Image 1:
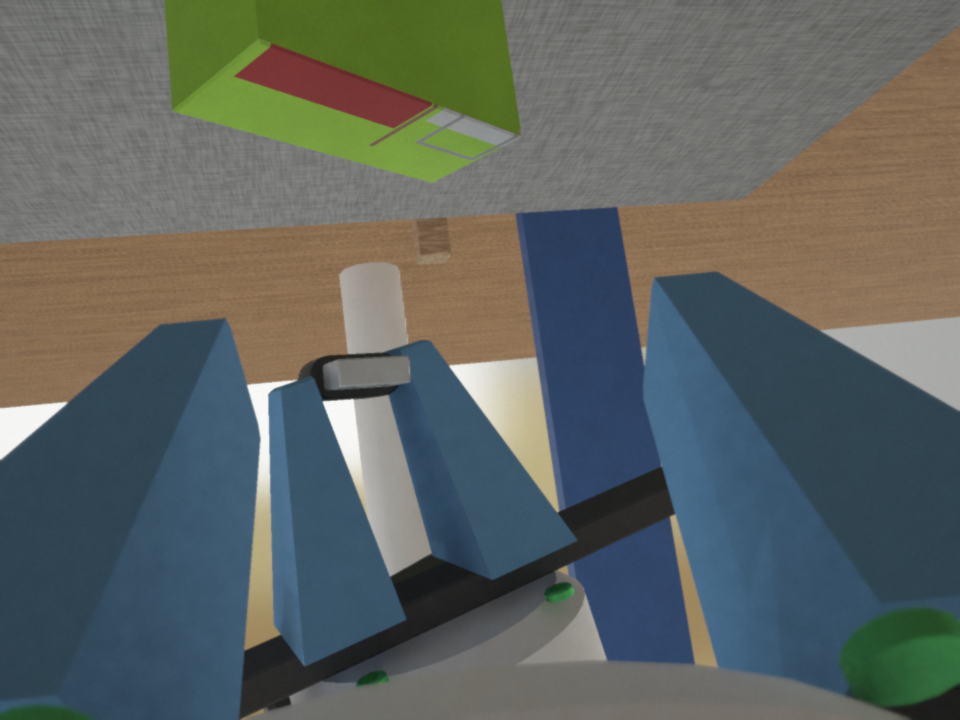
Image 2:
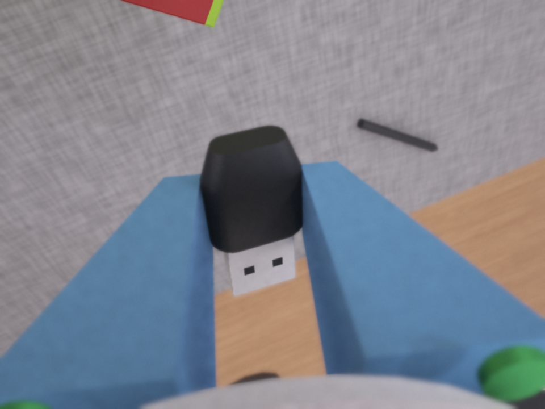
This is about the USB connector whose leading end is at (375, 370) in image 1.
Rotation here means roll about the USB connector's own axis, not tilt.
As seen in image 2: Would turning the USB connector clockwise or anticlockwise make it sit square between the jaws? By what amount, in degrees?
Clockwise, 15 degrees

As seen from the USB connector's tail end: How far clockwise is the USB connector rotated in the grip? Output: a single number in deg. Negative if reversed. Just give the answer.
-15
